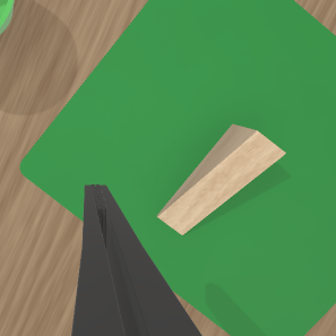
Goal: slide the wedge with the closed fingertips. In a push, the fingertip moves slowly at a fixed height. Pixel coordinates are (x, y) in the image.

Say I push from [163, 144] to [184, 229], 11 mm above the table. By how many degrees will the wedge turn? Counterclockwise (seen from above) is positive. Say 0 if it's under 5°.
14
